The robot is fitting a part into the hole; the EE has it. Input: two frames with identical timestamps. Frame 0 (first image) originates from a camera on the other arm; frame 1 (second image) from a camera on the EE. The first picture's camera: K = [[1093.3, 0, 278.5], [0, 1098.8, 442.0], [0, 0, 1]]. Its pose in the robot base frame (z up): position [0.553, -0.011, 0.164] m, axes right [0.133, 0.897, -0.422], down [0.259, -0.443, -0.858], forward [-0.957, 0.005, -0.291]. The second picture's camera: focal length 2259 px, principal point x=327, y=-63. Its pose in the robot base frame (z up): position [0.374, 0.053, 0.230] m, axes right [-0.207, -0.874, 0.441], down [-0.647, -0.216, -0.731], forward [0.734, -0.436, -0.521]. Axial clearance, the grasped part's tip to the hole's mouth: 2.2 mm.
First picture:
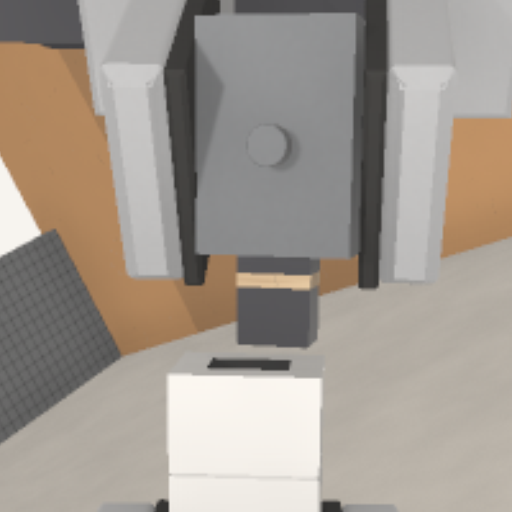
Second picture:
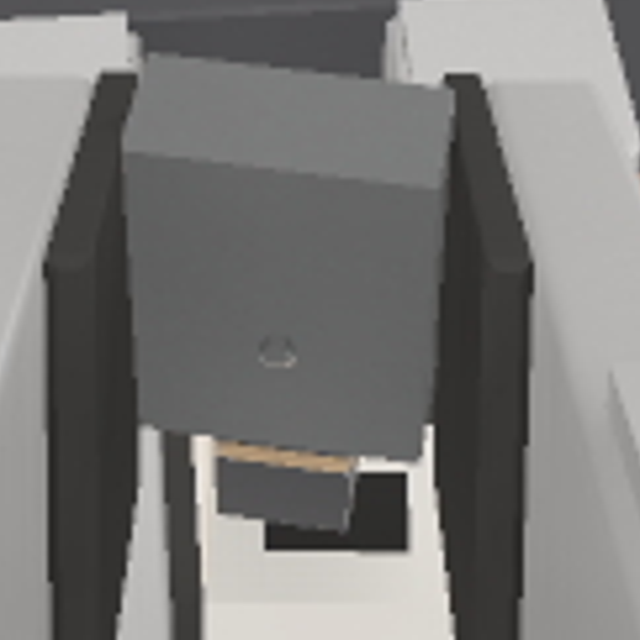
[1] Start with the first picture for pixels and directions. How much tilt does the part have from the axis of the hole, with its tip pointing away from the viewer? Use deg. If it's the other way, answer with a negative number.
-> -0.6
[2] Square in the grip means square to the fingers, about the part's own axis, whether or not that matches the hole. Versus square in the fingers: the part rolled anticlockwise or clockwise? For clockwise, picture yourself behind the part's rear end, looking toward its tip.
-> clockwise
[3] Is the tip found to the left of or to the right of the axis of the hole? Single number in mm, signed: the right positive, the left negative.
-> 3
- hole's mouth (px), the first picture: x=249, y=364
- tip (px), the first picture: x=277, y=343
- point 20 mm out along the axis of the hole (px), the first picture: x=250, y=157
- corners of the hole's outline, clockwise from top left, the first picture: x=212, y=358, x=291, y=360, x=288, y=370, x=205, y=368
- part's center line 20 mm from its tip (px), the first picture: x=280, y=133
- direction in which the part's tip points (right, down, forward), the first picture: [-0.01, 0.97, 0.25]
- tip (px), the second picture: x=288, y=490
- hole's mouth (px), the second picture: x=337, y=510
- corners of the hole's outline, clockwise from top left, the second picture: x=265, y=470, x=407, y=471, x=410, y=552, x=264, y=551
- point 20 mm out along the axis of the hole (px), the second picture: x=344, y=282
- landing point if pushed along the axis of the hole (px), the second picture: x=288, y=512
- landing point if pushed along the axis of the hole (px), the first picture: x=277, y=364
